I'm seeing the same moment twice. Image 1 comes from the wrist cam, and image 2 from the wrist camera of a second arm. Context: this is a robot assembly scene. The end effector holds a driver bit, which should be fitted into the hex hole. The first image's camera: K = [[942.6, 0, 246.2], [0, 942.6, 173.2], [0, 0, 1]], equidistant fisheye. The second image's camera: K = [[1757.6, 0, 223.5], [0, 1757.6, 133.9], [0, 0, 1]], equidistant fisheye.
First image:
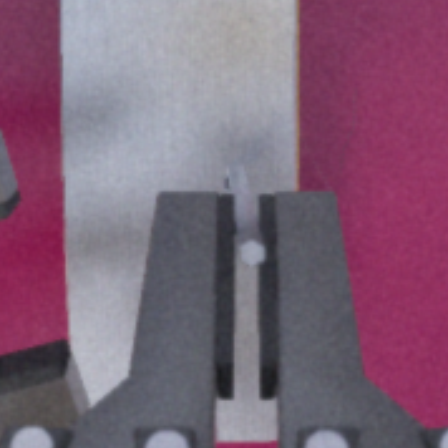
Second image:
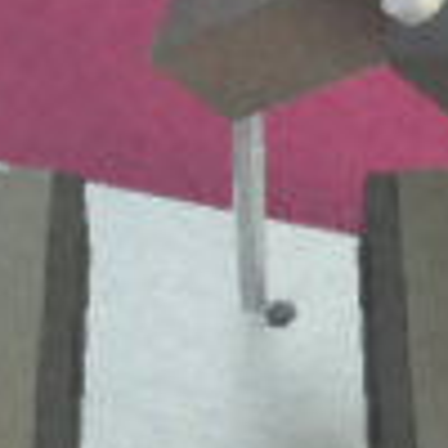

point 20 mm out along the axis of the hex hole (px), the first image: (231, 202)
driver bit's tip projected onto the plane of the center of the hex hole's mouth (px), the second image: (253, 303)
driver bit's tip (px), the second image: (253, 302)
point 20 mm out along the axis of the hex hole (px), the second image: (276, 217)
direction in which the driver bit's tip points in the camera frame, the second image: [0.04, 0.59, 0.80]
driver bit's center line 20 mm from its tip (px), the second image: (249, 201)

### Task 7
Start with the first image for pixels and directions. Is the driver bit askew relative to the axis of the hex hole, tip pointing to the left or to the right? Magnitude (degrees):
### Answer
2.2 deg left

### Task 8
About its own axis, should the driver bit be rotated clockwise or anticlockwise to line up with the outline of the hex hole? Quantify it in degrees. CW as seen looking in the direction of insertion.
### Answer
Can't tell exactly from this view: probably between 16.0 deg clockwise and 20.0 deg anticlockwise. I'd look again from closer, or from another side.
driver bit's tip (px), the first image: (235, 168)
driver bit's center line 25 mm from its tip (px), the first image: (239, 189)

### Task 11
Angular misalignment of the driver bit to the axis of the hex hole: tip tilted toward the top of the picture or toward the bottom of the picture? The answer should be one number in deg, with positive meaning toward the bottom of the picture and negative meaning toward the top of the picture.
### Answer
0.0
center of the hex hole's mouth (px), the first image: (233, 183)

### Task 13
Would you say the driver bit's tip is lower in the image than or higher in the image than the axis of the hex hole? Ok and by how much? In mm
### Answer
3 mm higher

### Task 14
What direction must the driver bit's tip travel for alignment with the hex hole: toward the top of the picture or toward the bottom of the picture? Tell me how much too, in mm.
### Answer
3 mm down
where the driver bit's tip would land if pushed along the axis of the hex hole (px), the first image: (235, 168)
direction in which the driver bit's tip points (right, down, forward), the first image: [-0.04, -0.15, 0.99]
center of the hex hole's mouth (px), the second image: (279, 312)
